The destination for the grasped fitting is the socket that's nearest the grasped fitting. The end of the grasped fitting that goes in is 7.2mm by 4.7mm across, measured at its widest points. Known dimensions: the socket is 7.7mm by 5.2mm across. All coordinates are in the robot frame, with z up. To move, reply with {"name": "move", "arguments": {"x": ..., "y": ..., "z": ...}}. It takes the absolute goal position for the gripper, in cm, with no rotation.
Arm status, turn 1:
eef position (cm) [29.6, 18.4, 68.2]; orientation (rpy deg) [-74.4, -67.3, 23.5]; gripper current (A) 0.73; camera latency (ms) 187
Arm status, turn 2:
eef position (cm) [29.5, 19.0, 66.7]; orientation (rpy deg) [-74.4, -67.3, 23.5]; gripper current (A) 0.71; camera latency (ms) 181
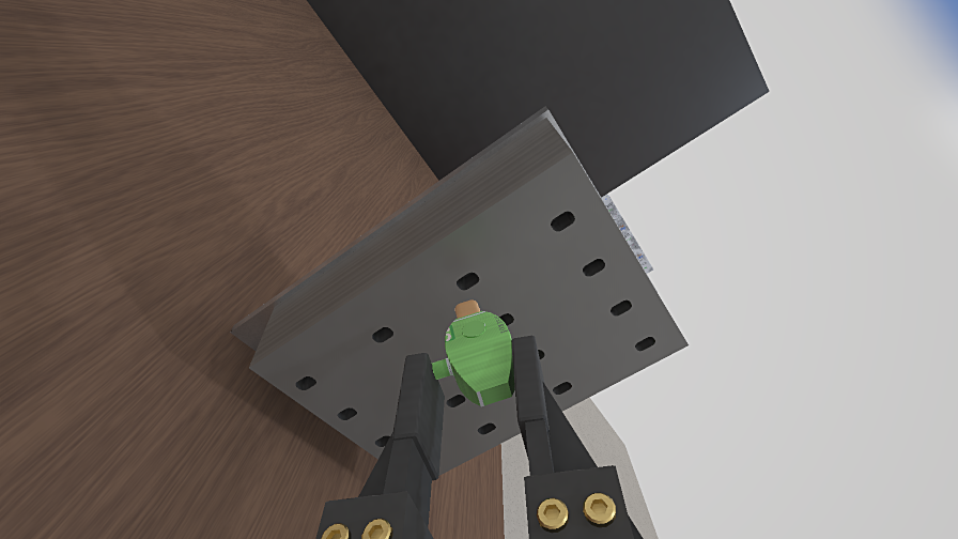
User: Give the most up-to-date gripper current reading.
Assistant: 0.71 A

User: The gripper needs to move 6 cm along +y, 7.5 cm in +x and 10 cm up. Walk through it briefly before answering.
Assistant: Now at [29.5, 19.0, 66.7]
Move by [7.5, 6.0, 10.0]
x: 29.5 + 7.5 = 37.0
y: 19.0 + 6.0 = 25.0
z: 66.7 + 10.0 = 76.7
Answer: {"name": "move", "arguments": {"x": 37.0, "y": 25.0, "z": 76.7}}
